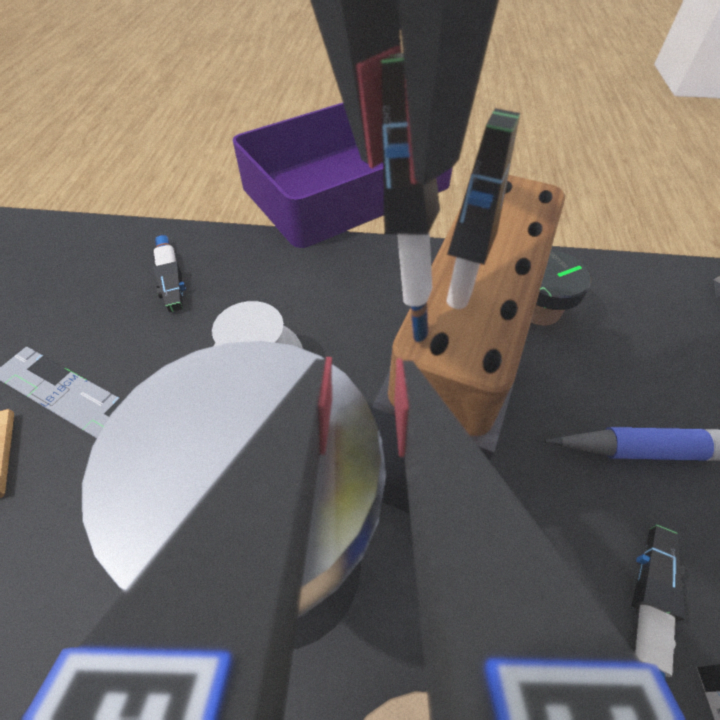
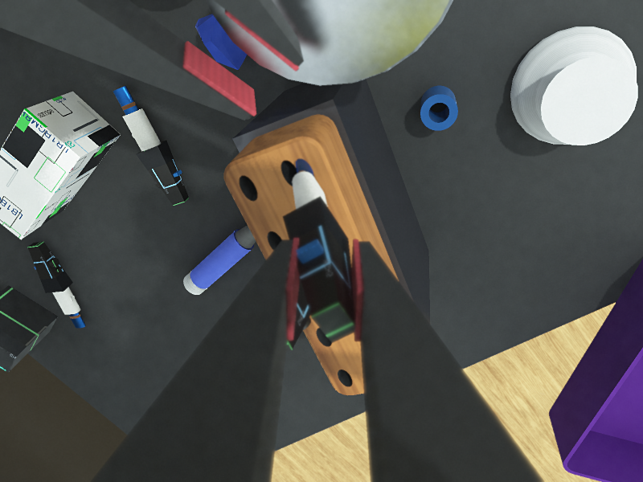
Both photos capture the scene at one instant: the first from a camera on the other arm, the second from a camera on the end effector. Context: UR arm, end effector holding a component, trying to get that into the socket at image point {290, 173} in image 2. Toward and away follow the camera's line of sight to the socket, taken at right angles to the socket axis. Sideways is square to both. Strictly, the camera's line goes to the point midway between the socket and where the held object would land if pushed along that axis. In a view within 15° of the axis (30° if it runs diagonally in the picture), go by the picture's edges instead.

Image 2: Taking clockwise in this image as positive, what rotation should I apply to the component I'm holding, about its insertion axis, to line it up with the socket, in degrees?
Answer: +6°
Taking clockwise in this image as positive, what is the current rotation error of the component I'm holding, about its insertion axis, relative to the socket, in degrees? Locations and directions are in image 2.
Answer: -6°
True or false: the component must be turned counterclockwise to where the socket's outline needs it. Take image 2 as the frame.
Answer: False
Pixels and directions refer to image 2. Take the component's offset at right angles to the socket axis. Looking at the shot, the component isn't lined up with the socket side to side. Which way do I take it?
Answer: Left
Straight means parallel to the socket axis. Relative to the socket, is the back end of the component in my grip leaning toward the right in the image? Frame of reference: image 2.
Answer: Yes
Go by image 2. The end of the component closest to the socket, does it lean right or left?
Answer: It leans left.
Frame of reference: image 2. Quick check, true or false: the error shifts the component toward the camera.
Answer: True
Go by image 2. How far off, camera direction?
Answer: 5.3 mm too close to the camera.
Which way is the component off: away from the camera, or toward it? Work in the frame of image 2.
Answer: toward
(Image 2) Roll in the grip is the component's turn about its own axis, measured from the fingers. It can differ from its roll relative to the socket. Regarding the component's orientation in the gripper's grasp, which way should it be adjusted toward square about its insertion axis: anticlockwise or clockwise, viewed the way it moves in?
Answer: Clockwise
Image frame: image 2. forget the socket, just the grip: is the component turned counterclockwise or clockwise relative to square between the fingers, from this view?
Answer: counterclockwise
